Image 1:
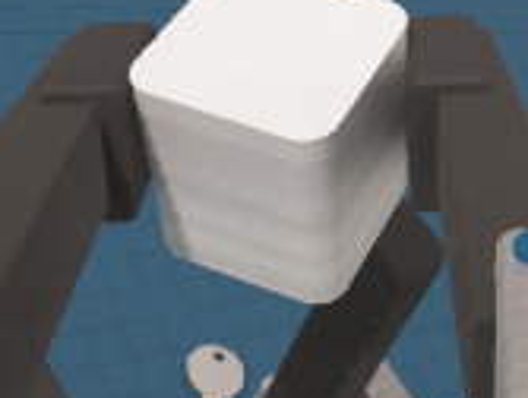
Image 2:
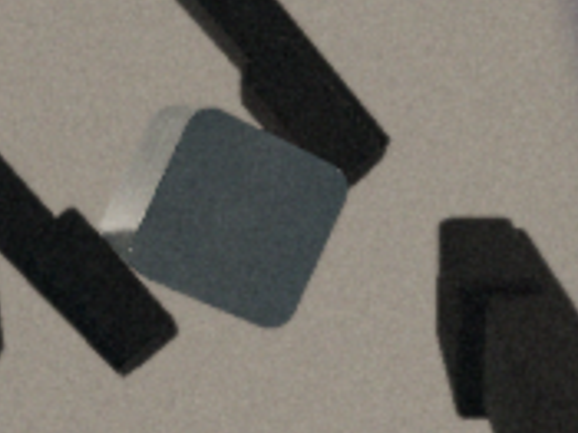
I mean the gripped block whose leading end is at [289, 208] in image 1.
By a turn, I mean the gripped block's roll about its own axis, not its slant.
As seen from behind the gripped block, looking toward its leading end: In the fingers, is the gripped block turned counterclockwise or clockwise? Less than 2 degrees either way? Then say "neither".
Clockwise
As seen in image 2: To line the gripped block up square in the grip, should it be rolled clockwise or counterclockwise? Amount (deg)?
Clockwise, 26.1 degrees
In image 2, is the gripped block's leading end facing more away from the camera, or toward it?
Toward
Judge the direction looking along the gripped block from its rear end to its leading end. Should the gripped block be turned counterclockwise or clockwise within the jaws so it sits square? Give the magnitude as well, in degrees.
Counterclockwise, 26.1 degrees
